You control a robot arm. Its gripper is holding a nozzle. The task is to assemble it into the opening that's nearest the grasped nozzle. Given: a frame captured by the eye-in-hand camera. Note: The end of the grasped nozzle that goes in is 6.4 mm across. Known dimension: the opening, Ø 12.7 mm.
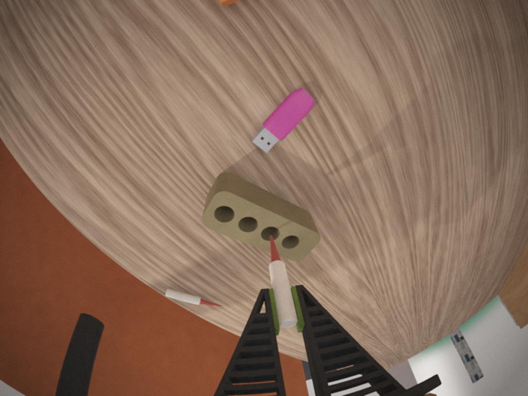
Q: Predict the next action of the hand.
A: It's lined up and straight, so push it straight in.

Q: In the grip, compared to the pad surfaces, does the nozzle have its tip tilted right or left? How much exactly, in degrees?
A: 0 degrees

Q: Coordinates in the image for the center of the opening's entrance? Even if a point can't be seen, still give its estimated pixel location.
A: [270, 234]

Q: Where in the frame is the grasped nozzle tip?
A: [270, 235]

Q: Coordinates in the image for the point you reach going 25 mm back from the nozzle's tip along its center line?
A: [276, 264]

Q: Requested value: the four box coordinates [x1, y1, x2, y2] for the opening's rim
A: [260, 226, 279, 241]

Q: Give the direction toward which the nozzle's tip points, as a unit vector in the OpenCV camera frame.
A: [-0.10, -0.52, 0.85]

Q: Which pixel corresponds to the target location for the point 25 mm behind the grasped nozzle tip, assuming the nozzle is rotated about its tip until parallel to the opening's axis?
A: [276, 264]

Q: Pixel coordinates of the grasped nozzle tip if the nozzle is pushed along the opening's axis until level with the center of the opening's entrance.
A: [270, 232]

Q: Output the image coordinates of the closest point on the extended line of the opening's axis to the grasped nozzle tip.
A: [271, 237]
